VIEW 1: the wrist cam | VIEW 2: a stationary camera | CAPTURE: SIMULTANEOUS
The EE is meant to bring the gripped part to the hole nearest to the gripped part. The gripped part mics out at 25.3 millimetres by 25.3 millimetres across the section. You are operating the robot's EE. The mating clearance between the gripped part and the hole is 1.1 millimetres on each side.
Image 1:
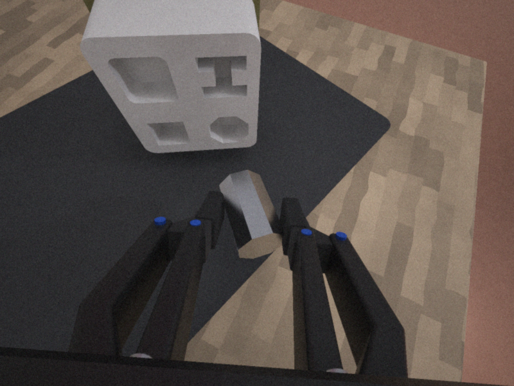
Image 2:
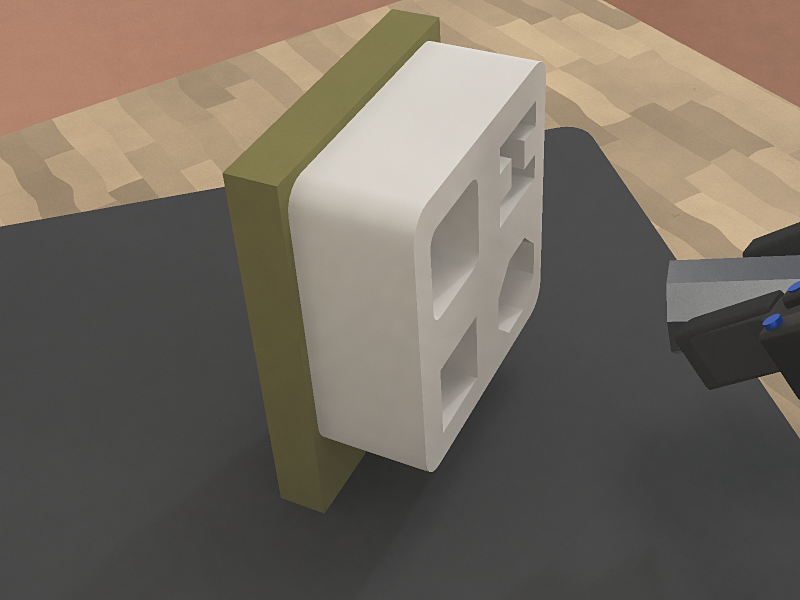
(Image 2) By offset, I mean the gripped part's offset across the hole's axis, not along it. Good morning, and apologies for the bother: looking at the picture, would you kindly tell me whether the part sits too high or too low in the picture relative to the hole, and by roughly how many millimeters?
Too high, by 5 mm

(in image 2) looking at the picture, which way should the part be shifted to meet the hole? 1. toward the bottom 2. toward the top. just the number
1

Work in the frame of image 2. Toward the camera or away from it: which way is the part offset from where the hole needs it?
Away

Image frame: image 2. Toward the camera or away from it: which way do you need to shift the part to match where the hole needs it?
Toward

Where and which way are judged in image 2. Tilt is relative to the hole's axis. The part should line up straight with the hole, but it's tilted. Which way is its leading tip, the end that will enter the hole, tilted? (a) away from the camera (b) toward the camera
b

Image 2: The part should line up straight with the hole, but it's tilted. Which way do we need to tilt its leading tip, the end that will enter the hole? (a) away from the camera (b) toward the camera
a

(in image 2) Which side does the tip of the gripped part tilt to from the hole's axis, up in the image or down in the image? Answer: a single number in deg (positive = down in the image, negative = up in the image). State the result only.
16

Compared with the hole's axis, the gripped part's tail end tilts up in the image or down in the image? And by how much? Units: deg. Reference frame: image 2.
16 degrees up
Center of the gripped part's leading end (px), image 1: (240, 185)
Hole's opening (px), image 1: (229, 130)
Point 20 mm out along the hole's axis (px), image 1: (230, 154)
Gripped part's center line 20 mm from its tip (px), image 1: (249, 211)
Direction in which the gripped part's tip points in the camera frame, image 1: [-0.31, -0.77, 0.56]
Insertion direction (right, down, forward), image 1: [-0.10, -0.90, 0.42]
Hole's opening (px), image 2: (516, 285)
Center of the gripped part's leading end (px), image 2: (672, 307)
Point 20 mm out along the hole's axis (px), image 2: (581, 302)
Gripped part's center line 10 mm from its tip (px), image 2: (709, 306)
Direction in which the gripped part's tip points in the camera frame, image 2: [-0.94, 0.03, 0.34]
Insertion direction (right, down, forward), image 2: [-0.89, -0.25, 0.37]
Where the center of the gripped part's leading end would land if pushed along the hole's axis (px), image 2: (522, 269)
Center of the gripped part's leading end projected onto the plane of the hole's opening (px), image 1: (235, 127)

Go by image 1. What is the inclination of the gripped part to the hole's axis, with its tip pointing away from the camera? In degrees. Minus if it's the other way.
11

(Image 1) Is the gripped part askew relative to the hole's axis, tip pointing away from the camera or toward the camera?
Away

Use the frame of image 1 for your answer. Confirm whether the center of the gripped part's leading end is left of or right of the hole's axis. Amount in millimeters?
5 mm right
